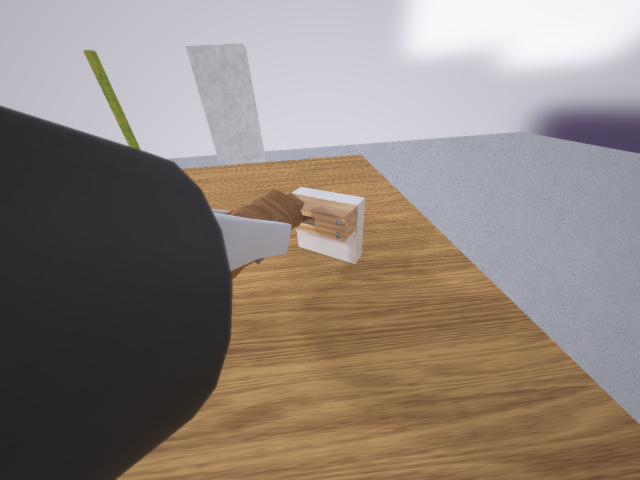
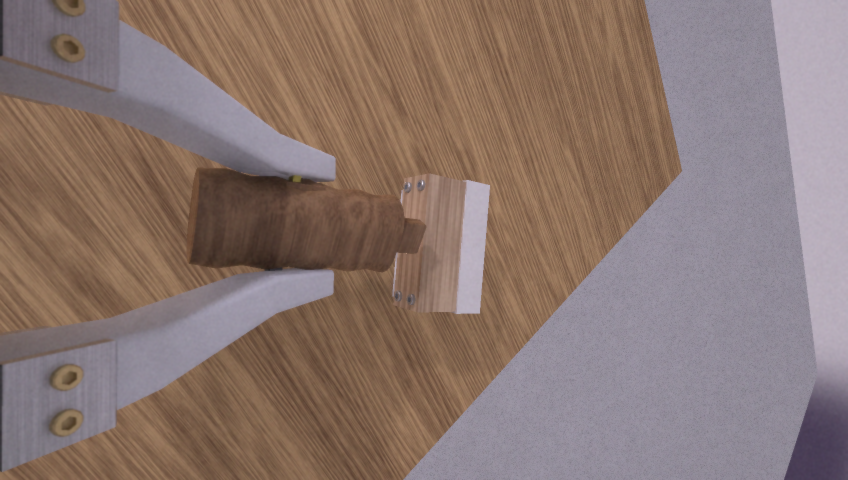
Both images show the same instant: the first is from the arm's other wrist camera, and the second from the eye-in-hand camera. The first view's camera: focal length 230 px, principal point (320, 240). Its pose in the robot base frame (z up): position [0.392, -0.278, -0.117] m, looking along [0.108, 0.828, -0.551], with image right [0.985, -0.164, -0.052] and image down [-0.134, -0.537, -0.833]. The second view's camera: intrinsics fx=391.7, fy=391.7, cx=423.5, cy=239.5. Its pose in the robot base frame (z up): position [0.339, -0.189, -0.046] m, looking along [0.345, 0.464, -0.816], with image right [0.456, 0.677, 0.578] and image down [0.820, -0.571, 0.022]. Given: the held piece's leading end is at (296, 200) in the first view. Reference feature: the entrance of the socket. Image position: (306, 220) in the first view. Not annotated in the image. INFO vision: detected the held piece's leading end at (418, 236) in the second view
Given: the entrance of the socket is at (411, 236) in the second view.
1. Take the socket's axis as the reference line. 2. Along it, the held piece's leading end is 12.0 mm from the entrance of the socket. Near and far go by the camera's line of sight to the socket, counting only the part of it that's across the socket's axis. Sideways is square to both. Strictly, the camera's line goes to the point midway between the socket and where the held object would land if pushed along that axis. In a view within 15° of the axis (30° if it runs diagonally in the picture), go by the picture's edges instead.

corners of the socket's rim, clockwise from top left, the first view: (298, 214), (314, 218), (314, 226), (299, 222)
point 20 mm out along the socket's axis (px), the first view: (293, 231)
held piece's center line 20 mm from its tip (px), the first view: (280, 210)
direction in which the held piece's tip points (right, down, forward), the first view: [0.49, -0.50, 0.72]
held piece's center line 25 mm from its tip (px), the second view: (368, 232)
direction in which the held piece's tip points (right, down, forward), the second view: [0.81, 0.07, 0.58]
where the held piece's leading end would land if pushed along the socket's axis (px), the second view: (439, 239)
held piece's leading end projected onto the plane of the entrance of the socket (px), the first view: (304, 195)
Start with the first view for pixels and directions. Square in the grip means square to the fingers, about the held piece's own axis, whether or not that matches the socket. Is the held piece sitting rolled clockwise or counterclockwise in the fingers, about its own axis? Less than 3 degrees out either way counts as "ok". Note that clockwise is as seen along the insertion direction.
clockwise
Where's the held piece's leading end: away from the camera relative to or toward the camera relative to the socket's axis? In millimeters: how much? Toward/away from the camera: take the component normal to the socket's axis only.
toward, 15.6 mm
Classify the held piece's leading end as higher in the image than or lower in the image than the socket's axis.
higher
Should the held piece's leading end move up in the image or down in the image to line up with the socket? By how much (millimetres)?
down, 18.1 mm
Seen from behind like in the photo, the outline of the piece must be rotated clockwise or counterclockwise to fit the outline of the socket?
counterclockwise
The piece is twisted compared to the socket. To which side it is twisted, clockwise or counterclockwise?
Clockwise
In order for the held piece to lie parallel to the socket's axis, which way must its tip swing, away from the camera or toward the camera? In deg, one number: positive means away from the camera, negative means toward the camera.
-1
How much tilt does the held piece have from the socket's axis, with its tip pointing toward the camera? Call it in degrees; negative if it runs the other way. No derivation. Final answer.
-1
